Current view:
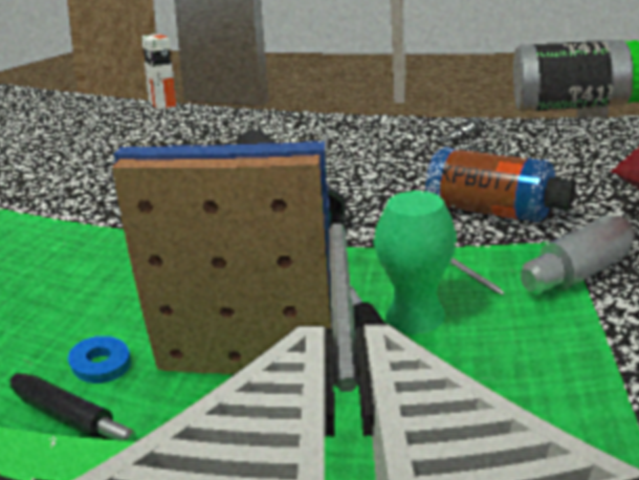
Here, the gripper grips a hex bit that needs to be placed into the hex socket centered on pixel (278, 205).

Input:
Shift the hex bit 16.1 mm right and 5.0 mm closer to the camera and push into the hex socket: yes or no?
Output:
No. That move goes the wrong way. Swing the hex bit's rear end 5° farther from the camera, pivoting on its tip. Twist it 4° counterclockwise, as seen from its rear end. Move the hex bit 16.1 mm left and 5.0 mm closer to the camera. Then push it straight in.

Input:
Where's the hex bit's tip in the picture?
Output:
[337, 230]

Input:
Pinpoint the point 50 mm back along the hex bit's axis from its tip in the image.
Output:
[343, 332]

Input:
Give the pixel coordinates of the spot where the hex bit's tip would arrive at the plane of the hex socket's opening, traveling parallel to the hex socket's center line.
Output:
[337, 225]

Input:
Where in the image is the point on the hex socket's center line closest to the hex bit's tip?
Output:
[278, 210]
